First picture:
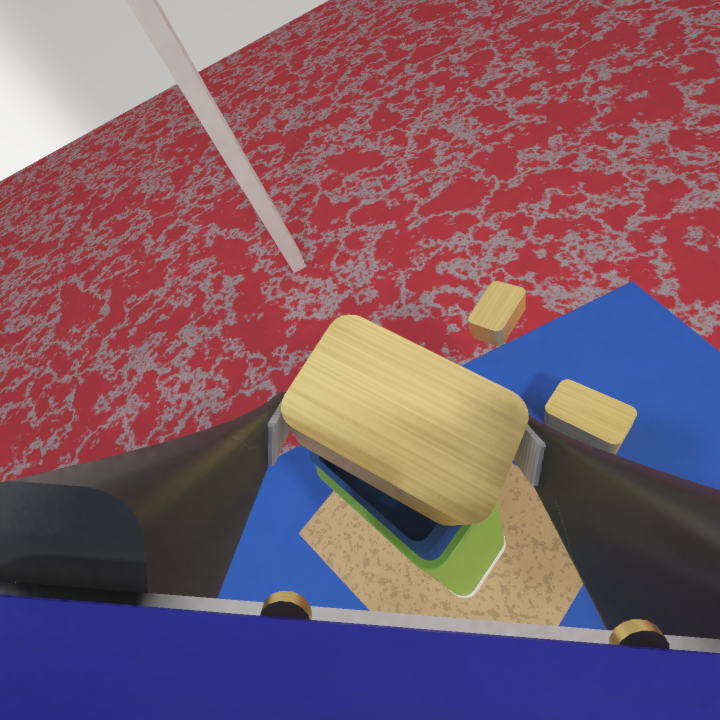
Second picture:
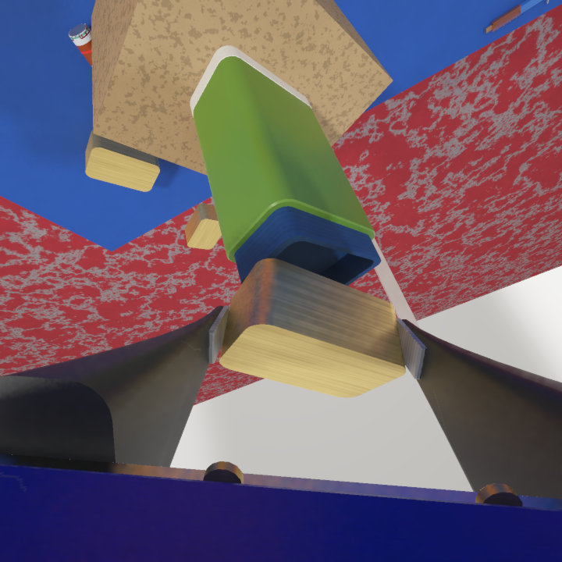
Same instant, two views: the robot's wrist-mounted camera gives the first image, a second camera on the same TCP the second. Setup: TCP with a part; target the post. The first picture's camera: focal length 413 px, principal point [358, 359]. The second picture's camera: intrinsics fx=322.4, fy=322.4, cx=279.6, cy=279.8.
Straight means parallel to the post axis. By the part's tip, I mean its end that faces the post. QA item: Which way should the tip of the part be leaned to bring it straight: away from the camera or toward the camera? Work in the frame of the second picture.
The tip should be leaned 16° toward the camera.

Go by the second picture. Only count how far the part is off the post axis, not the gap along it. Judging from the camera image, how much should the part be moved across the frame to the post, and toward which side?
6.2 mm toward the right

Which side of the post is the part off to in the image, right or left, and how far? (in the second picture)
Left, 6.2 mm

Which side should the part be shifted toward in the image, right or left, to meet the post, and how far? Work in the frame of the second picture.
Right, 6.2 mm

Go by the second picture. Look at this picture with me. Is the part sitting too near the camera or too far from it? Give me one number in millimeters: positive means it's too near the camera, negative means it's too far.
-4.1 mm

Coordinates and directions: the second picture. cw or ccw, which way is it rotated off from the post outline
ccw

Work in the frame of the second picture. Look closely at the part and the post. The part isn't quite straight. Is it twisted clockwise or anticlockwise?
anticlockwise

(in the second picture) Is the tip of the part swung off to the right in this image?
Yes.

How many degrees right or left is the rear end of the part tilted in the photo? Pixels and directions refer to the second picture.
16° left.

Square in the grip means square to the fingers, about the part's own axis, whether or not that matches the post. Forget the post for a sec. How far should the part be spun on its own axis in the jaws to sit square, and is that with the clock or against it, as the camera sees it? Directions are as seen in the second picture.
25 degrees against the clock

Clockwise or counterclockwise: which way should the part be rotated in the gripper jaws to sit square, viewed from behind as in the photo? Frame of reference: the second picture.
Counterclockwise
